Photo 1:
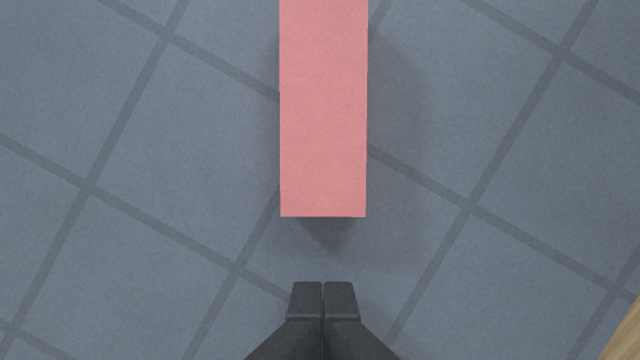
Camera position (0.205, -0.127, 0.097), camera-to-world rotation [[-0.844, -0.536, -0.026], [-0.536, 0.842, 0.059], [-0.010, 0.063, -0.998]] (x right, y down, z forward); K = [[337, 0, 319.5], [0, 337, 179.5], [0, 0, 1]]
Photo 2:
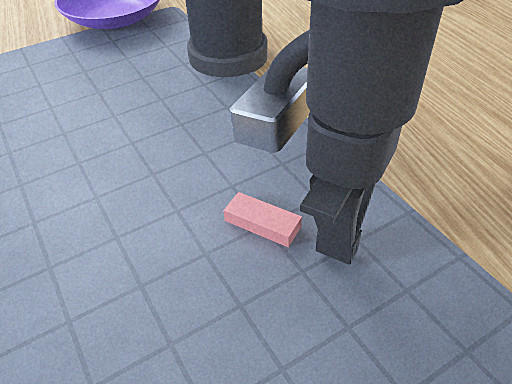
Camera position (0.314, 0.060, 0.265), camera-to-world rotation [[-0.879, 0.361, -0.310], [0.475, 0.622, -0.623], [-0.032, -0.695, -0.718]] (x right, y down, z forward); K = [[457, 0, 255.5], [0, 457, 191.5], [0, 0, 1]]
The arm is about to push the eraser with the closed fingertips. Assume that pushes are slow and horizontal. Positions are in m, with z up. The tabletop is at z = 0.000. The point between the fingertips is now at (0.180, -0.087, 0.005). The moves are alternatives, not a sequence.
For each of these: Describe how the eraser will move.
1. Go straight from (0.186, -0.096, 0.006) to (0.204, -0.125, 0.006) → It slides along with almost no turn.
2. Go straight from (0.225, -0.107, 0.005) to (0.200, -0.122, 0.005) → It slides, and turns counterclockwise by about 35° (seen from above).
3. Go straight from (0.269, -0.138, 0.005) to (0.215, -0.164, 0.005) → It slides, and turns clockwise by about 50° (seen from above).
